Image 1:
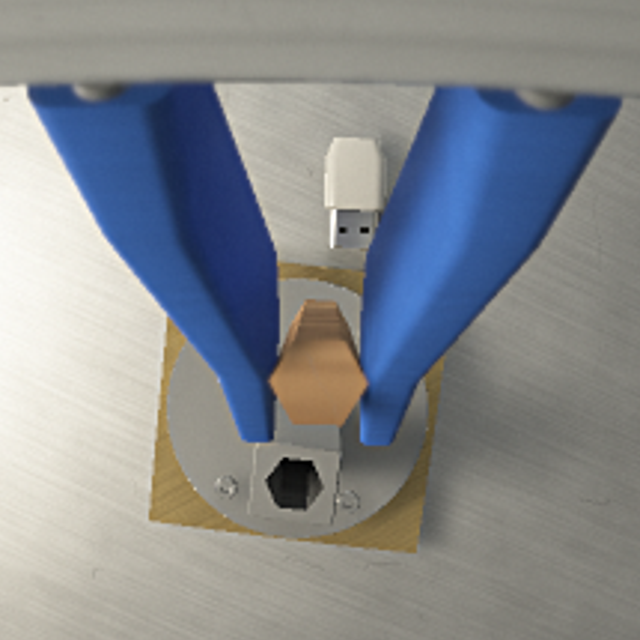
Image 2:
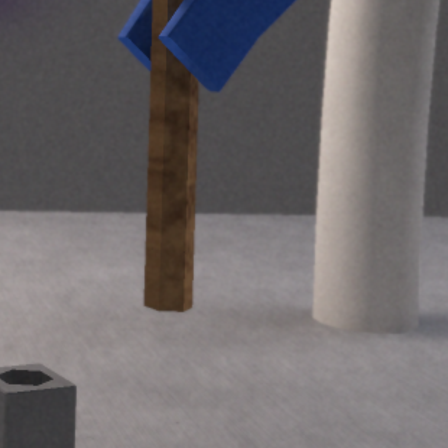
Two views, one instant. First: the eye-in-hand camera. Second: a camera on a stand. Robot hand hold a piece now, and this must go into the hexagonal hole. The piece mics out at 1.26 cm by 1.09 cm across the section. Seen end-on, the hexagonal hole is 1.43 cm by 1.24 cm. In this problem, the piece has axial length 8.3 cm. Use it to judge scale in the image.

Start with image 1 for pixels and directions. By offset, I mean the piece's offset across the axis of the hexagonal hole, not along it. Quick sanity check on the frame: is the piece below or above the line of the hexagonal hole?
Above
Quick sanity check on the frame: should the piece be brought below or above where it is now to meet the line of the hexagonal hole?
Below
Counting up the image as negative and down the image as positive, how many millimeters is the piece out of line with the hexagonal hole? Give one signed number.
-39.5 mm
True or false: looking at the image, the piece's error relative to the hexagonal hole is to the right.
True
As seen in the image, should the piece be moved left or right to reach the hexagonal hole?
Left
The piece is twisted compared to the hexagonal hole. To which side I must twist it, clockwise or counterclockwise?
Clockwise
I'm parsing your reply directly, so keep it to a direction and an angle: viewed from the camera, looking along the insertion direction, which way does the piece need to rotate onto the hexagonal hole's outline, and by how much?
clockwise 5°
